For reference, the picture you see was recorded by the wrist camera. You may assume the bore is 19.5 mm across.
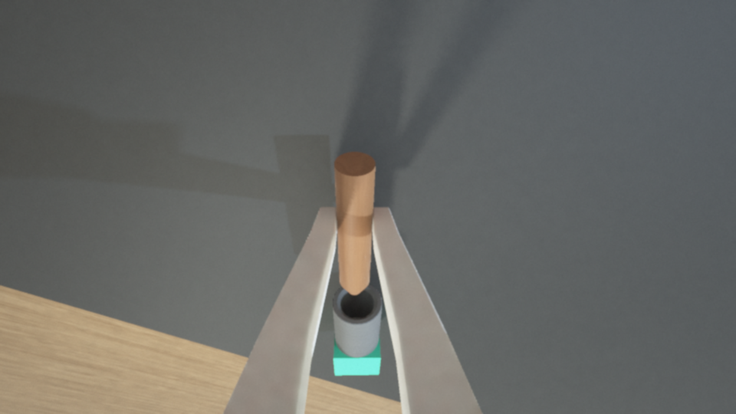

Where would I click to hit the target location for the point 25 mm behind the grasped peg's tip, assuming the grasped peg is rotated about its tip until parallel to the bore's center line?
(354, 260)

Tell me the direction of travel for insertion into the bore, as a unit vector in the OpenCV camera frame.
[-0.03, 0.73, 0.68]

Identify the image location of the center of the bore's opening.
(357, 301)

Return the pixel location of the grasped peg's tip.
(354, 289)

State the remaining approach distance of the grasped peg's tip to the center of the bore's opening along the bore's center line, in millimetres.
11.8 mm

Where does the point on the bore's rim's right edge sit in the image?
(374, 301)

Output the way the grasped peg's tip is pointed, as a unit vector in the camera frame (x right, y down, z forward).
[-0.03, 0.73, 0.68]

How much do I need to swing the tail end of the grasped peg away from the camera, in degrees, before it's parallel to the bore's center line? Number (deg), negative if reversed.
0

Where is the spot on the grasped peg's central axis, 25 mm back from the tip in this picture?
(354, 260)
